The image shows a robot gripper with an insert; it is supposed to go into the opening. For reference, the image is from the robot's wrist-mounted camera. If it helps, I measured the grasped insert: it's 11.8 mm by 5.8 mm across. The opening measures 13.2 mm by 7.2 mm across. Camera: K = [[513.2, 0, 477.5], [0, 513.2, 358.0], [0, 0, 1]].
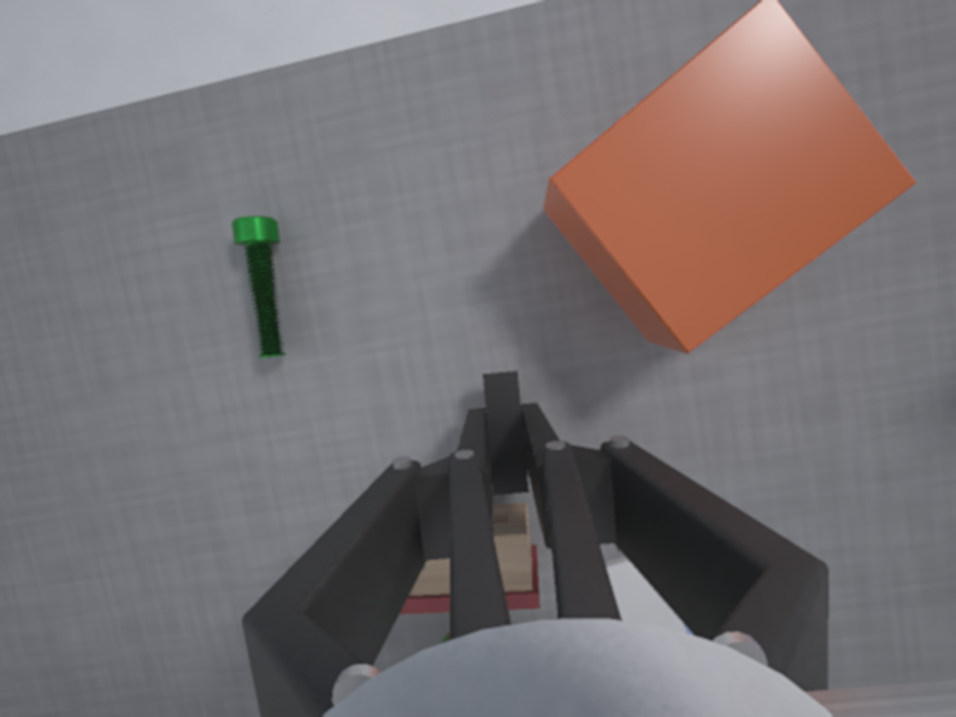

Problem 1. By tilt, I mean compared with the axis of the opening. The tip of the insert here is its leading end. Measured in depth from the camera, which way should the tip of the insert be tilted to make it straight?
Away from the camera

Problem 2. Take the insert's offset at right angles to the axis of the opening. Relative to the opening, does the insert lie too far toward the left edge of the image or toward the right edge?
It lies too far toward the right edge.

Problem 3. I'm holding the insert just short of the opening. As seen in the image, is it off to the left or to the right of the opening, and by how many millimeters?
To the right, 8 mm

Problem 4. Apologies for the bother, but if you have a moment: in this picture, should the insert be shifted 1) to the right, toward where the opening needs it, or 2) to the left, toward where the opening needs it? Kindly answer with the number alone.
2

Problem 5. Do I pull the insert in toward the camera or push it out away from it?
Push it out away from the camera, 3 mm.

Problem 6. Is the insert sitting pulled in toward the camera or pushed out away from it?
Pulled in toward the camera, 3 mm.

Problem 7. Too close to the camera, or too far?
Too close.
